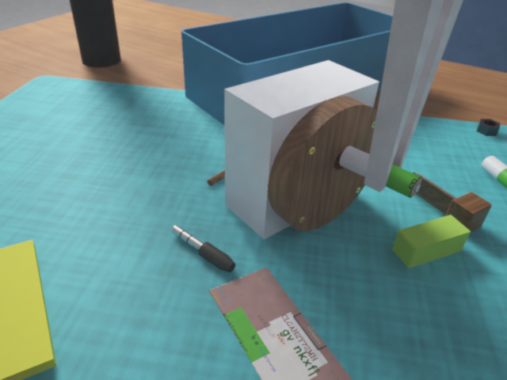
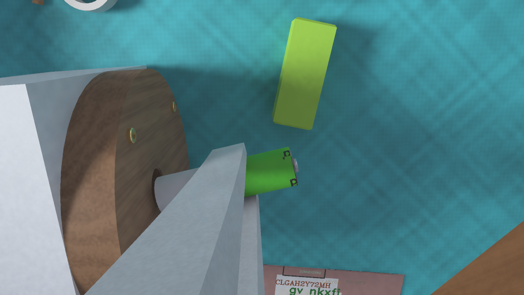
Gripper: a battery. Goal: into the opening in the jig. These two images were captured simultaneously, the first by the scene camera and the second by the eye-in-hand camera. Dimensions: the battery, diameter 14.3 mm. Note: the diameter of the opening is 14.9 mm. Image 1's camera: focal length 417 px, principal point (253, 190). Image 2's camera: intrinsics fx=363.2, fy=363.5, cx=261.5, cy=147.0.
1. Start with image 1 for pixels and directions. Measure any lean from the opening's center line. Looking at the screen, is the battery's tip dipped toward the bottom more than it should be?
Yes
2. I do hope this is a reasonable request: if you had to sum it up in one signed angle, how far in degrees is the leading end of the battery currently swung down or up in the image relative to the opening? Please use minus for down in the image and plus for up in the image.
-6°
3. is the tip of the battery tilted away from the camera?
no
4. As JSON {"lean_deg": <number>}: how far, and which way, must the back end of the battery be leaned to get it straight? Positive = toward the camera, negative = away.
{"lean_deg": 8}
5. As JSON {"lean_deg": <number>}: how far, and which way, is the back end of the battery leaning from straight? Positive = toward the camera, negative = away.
{"lean_deg": -8}
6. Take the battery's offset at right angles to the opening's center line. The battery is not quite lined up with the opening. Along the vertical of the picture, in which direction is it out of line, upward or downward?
Upward
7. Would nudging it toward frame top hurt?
Yes
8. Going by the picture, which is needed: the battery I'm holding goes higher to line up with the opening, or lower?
lower
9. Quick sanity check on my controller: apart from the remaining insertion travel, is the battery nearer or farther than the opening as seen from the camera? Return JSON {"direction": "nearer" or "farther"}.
{"direction": "nearer"}
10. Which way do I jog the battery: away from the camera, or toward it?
away
